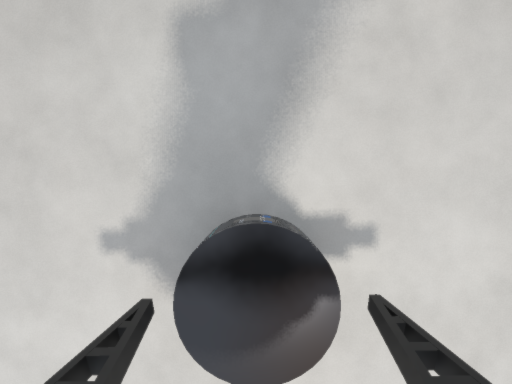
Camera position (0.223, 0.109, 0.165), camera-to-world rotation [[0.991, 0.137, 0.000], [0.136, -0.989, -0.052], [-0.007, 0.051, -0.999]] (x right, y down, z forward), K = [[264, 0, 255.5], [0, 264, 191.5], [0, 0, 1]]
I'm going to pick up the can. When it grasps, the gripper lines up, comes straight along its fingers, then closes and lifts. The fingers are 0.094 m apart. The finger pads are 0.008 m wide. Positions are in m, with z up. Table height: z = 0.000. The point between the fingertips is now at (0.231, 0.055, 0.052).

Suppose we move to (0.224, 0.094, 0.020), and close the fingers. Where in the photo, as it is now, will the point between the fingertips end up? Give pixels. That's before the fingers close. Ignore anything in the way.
(255, 206)

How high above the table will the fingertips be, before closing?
0.020 m

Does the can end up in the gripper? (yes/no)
no

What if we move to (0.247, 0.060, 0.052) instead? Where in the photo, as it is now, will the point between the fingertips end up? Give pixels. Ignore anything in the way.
(299, 298)

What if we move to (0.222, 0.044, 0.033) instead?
(239, 303)
